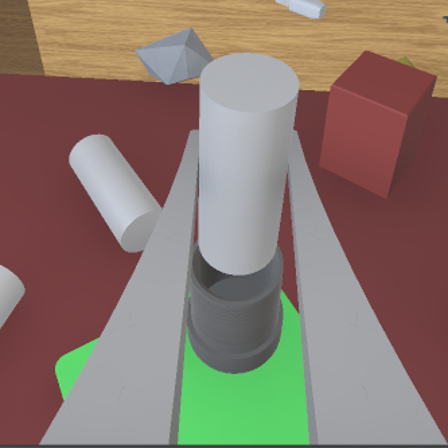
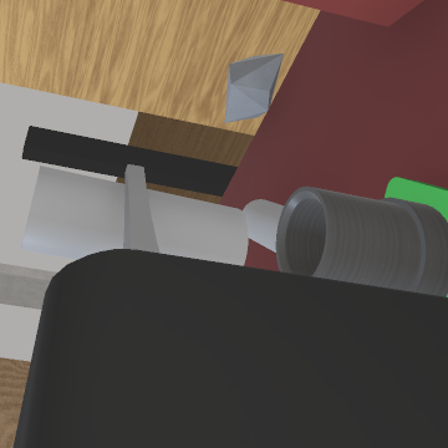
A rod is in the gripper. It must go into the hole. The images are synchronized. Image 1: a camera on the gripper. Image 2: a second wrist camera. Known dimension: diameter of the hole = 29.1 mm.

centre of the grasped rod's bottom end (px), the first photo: (237, 240)
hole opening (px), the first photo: (235, 261)
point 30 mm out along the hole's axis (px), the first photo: (237, 209)
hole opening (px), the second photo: (299, 236)
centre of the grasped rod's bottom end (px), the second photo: (230, 247)
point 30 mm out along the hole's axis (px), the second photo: (220, 221)
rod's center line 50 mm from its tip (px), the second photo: (83, 217)
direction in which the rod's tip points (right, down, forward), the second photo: [0.96, 0.22, 0.15]
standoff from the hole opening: 0.0286 m
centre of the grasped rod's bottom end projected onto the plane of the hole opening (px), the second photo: (310, 261)
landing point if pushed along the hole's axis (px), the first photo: (236, 289)

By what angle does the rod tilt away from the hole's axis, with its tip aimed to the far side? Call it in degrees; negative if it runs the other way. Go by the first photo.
-0.3

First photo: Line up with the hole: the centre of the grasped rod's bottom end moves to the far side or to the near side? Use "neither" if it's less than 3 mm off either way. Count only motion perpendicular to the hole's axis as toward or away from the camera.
far side

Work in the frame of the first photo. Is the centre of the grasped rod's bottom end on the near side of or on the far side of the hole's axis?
near side

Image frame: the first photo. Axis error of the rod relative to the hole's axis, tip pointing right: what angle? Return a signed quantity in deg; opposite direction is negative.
-1.8

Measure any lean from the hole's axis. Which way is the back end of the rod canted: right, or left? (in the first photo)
It's canted right.

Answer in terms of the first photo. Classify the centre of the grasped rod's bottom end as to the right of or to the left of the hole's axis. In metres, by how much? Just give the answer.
right, 0.0005 m

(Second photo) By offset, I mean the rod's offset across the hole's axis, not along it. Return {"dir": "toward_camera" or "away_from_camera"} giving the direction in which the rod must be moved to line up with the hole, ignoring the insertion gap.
{"dir": "away_from_camera"}

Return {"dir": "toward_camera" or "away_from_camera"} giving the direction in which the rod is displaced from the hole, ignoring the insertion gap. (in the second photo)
{"dir": "toward_camera"}
